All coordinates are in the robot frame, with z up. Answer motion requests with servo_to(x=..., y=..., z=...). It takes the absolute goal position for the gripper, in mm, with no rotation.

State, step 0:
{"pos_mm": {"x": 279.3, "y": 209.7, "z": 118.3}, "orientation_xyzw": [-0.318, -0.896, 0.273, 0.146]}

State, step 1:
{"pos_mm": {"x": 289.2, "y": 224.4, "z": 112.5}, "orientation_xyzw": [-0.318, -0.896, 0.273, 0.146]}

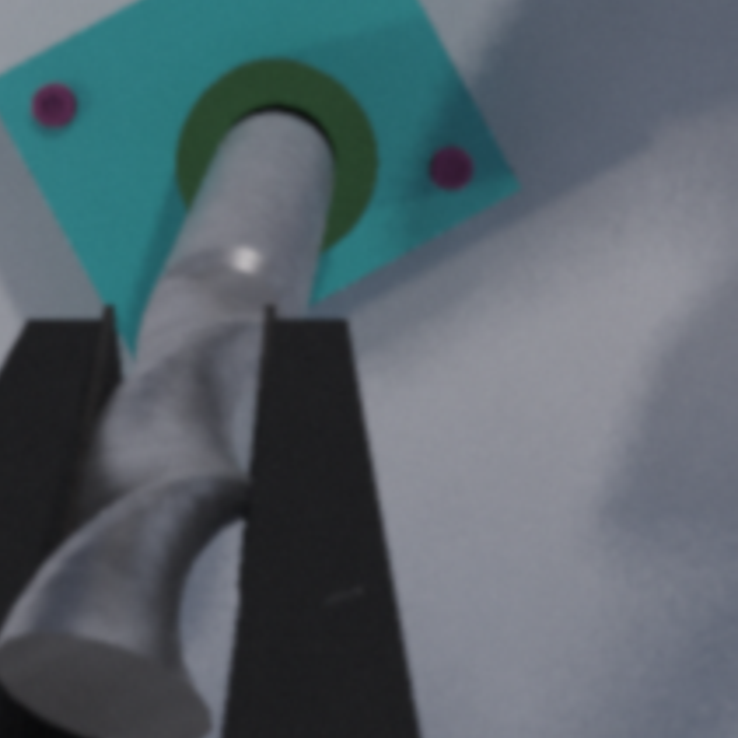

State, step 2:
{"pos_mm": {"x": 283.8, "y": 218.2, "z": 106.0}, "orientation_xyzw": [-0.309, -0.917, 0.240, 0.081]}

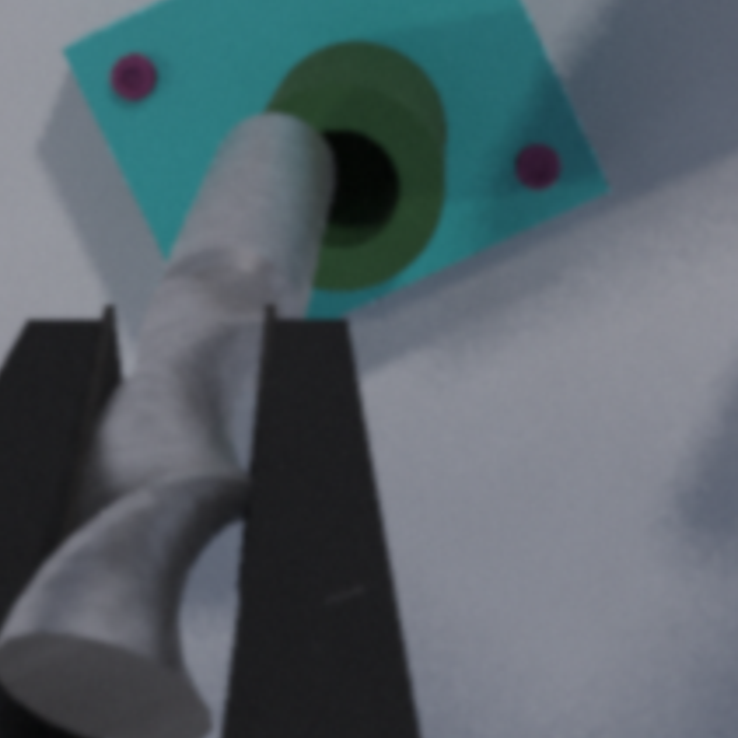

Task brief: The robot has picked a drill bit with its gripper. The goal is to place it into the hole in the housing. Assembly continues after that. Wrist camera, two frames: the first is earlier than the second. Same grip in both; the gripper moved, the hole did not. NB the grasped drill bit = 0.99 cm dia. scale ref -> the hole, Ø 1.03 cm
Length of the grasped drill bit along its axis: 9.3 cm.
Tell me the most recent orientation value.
[-0.309, -0.917, 0.240, 0.081]

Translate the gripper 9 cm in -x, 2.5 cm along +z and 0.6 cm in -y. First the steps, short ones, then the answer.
Now at {"x": 283.8, "y": 218.2, "z": 106.0}
Move by {"x": -90.0, "y": -6.0, "z": 25.0}
x: 283.8 - 90.0 = 193.8
y: 218.2 - 6.0 = 212.2
z: 106.0 + 25.0 = 131.0
Answer: servo_to(x=193.8, y=212.2, z=131.0)
